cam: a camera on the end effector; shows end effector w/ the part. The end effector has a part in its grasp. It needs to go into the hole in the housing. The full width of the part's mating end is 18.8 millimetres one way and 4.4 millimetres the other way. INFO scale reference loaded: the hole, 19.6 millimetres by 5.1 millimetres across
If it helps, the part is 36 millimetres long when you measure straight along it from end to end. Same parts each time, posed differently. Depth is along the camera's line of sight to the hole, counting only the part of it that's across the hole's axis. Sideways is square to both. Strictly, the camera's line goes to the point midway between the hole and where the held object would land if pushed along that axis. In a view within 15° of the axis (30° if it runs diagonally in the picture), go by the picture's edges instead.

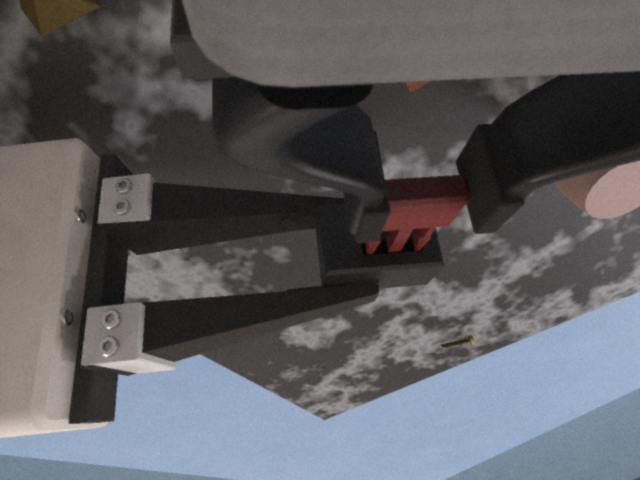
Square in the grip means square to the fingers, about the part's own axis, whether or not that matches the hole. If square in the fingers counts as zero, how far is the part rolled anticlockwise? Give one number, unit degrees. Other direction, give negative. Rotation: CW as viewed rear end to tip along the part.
0
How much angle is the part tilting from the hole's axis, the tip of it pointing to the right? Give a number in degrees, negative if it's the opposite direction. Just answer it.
0
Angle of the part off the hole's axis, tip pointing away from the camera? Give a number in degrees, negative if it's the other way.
0
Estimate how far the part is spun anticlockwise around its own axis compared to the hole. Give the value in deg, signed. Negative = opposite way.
0
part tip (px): [392, 245]
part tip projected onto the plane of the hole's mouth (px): [392, 245]

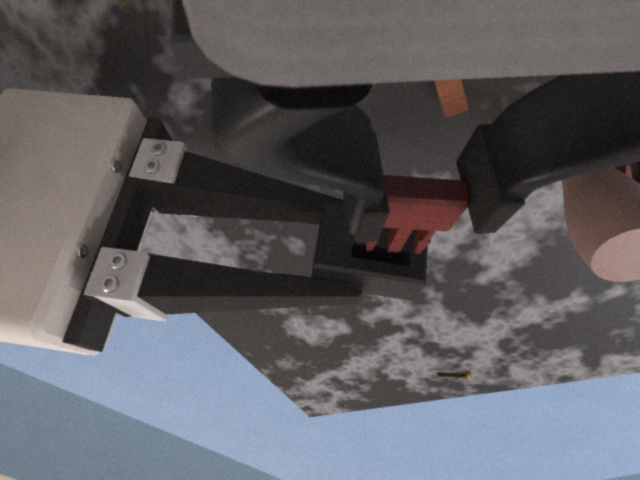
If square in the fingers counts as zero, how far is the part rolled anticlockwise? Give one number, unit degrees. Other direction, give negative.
-9
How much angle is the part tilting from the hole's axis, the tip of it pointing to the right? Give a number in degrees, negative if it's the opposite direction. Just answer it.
0
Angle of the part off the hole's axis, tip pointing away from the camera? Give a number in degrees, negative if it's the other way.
0
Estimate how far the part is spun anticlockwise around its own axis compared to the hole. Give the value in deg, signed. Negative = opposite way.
5
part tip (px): [393, 245]
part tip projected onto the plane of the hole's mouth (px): [388, 254]

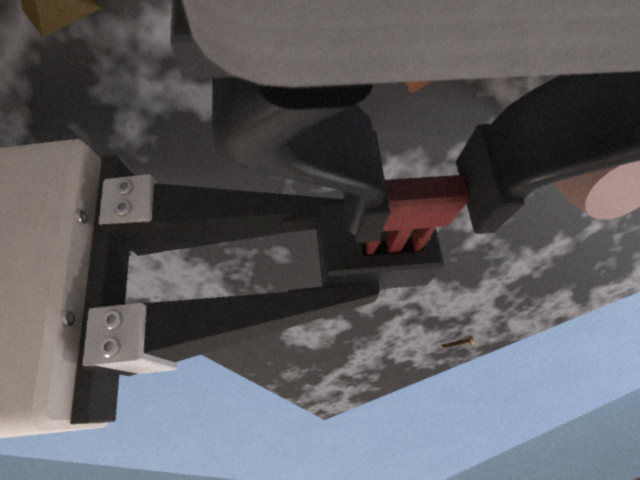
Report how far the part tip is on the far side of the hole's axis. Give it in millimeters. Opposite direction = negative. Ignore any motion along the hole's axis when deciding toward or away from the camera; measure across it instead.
0.0
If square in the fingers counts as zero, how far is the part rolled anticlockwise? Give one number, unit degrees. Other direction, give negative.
0
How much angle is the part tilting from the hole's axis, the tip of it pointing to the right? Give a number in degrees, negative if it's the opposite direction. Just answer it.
0
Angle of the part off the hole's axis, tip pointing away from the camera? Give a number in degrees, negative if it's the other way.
0
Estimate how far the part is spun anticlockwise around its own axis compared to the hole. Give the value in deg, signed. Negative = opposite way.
0
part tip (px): [392, 245]
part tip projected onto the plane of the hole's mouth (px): [392, 246]

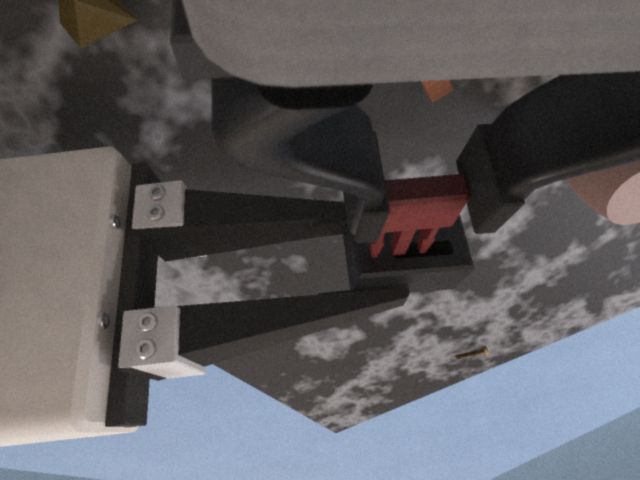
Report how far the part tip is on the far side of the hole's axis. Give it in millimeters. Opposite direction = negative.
-5.3
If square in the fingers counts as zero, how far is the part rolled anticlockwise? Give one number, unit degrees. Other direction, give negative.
0
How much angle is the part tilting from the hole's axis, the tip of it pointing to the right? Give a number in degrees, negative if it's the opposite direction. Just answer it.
2
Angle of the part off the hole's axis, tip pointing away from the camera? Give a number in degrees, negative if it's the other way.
1
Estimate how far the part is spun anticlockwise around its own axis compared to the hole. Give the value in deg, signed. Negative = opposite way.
0
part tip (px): [397, 248]
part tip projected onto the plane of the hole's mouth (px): [395, 251]
